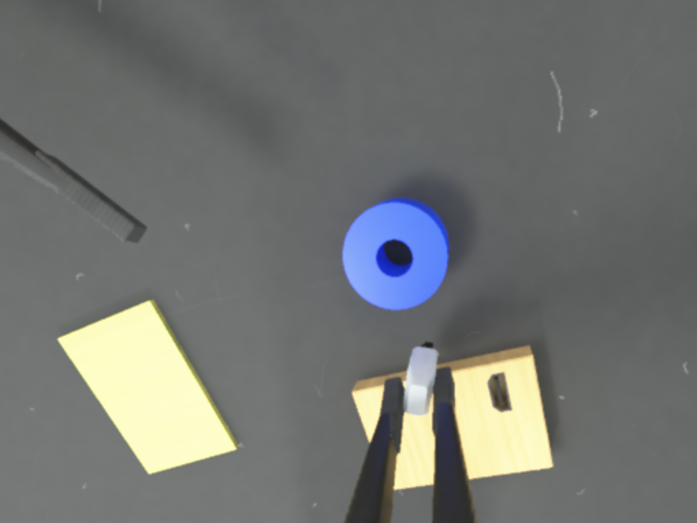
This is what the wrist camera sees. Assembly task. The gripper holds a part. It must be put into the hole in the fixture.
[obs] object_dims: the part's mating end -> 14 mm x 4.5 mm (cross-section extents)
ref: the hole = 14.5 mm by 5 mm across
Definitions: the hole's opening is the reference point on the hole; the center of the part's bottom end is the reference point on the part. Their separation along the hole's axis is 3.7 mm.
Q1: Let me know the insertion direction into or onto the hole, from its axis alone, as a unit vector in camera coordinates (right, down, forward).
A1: [0.15, -0.43, 0.89]
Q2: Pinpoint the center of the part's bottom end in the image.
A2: (424, 359)
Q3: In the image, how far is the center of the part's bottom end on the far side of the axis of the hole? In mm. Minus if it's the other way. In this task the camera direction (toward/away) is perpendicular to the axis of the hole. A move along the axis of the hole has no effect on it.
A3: -15
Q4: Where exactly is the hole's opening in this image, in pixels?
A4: (499, 393)
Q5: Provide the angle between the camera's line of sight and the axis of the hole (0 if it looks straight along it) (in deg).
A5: 27°
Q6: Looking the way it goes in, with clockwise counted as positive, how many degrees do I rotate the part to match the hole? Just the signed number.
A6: -22
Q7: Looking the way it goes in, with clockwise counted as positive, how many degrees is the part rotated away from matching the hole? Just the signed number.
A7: +22
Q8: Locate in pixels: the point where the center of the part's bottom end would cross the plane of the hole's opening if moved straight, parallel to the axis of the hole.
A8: (425, 355)
